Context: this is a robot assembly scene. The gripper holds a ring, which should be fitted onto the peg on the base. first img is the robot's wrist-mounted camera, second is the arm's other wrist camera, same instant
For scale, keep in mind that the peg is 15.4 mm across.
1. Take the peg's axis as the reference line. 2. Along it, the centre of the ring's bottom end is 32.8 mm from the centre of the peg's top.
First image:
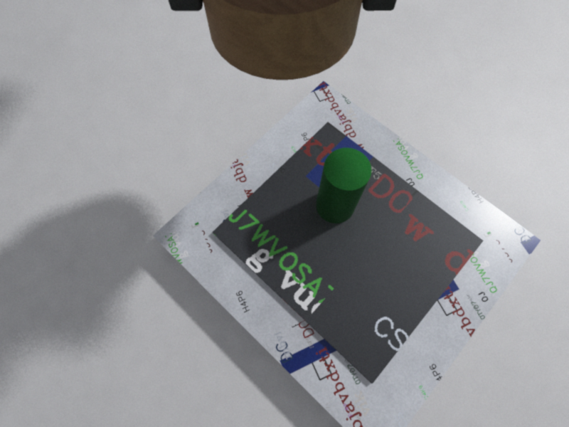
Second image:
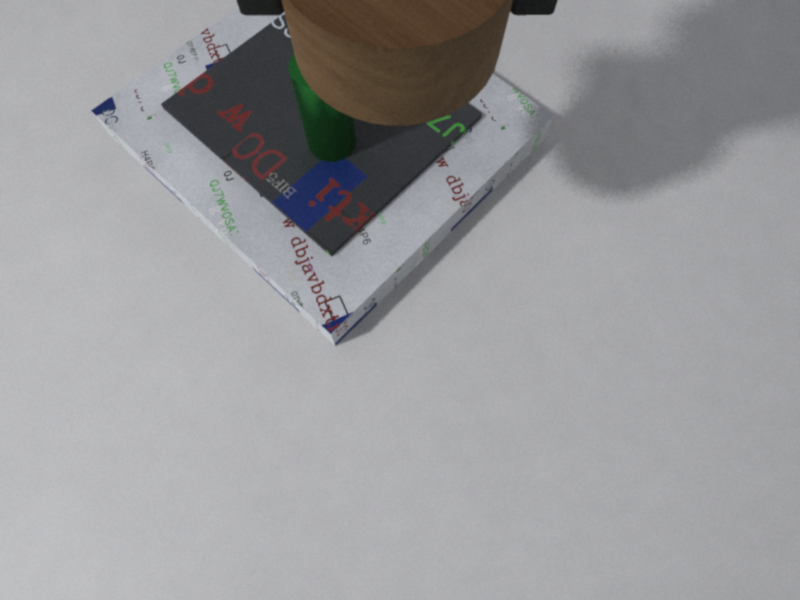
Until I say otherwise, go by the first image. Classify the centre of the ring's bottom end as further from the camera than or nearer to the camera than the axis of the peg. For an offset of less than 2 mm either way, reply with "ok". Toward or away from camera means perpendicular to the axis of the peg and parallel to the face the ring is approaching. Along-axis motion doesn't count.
Further

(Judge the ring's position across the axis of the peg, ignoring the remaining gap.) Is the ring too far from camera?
Yes

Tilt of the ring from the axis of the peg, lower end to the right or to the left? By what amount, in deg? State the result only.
Right, 1°

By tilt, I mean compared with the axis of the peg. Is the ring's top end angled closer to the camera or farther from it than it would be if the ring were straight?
It's angled farther from the camera.
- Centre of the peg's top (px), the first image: [347, 168]
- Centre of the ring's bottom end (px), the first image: [282, 24]
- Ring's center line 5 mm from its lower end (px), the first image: [282, 7]
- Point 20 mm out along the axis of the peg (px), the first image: [359, 134]
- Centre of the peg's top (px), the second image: [318, 65]
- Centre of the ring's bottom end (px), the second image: [397, 39]
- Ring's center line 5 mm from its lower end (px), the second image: [397, 17]
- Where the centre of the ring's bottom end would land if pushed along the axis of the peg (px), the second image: [397, 147]
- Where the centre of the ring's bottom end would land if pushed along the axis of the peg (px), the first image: [283, 102]

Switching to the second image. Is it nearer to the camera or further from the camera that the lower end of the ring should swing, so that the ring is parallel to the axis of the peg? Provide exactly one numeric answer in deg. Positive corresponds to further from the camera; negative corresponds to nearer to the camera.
-3

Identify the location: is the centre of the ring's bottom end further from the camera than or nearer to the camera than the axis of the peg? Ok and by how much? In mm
Nearer, 27.9 mm

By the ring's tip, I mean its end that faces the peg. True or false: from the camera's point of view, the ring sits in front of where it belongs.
True
